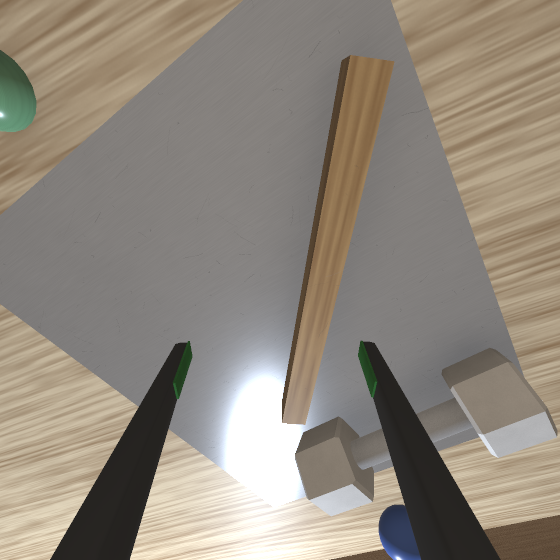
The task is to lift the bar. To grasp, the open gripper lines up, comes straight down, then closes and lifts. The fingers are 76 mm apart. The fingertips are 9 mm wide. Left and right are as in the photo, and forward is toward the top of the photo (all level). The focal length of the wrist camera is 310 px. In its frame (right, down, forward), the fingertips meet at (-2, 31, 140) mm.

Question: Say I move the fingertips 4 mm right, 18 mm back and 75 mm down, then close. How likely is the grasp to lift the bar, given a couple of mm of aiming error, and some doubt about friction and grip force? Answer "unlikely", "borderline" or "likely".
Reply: borderline

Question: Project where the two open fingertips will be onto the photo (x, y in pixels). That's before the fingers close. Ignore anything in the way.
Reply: (225, 293) and (335, 292)

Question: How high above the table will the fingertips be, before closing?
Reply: 14 mm

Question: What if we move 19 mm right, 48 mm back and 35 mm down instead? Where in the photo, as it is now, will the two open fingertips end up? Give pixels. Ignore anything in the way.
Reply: (246, 366) and (366, 366)

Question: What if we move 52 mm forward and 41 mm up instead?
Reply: (124, 303) and (422, 303)
